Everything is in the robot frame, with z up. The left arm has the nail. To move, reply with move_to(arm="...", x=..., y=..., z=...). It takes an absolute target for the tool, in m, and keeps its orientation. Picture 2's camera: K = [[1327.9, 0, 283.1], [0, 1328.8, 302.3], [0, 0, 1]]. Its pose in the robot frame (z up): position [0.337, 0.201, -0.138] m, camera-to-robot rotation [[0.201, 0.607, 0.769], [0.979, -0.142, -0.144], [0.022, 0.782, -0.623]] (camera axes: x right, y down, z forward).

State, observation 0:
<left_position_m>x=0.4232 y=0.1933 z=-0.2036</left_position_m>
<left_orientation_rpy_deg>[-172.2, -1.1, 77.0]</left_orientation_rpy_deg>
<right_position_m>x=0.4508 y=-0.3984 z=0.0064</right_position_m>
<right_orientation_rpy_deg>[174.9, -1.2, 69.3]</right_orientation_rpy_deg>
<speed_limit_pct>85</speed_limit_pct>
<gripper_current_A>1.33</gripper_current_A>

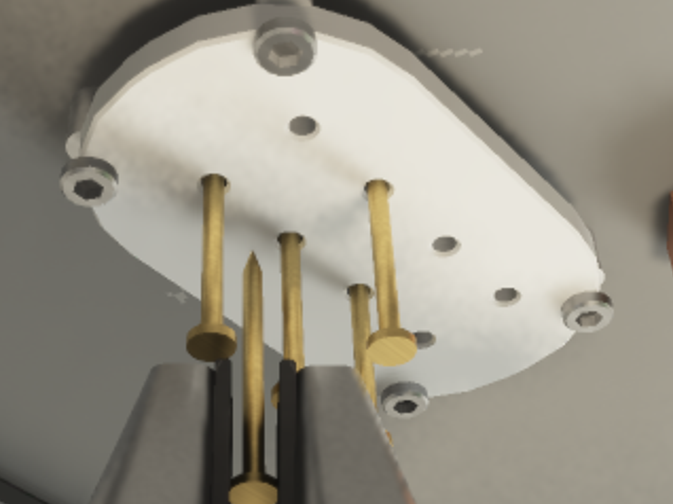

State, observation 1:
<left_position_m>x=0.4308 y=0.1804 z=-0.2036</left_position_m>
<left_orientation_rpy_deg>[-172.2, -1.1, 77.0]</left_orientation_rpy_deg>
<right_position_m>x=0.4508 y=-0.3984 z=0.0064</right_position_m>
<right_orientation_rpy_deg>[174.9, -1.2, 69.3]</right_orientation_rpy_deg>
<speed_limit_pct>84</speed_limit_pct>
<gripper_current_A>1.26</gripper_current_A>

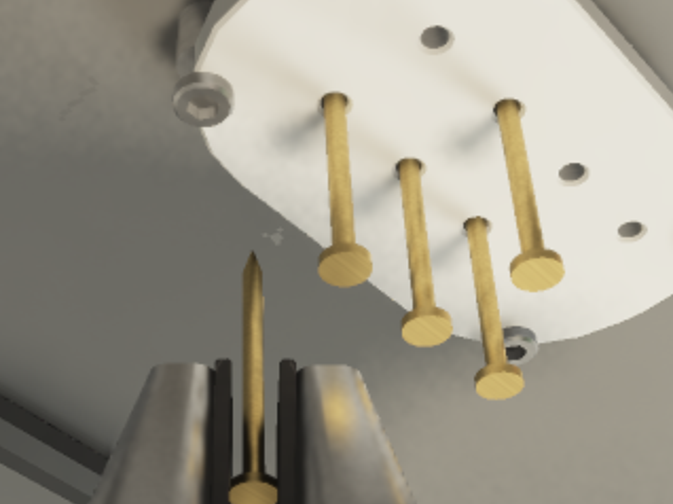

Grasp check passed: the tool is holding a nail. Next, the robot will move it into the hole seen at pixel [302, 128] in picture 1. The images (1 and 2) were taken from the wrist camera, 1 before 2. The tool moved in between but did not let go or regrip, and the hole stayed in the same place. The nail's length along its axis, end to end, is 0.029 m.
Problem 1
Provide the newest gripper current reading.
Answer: 1.26 A

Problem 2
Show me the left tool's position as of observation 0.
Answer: x=0.4232 y=0.1933 z=-0.2036
